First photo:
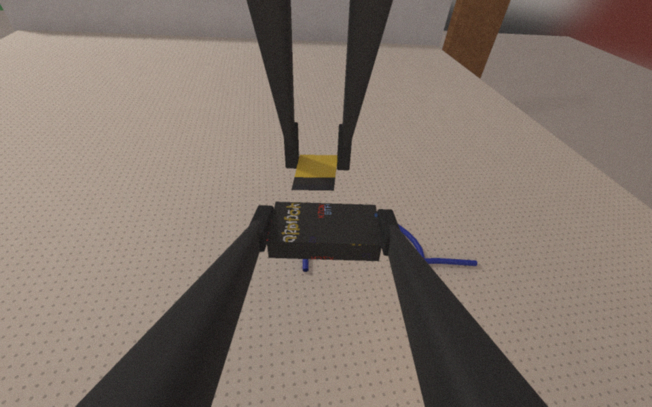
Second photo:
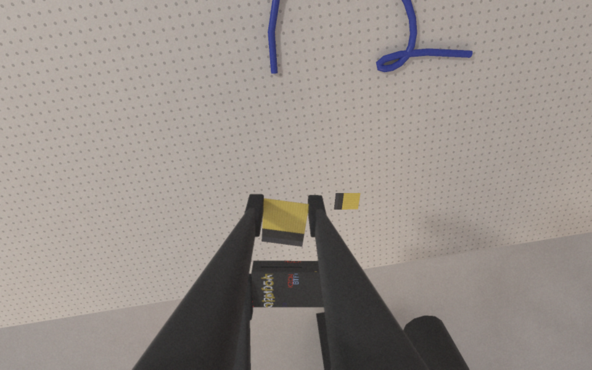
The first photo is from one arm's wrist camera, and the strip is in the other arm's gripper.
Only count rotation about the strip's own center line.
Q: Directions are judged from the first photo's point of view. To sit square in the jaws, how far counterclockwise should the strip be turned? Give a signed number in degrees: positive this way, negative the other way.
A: -6
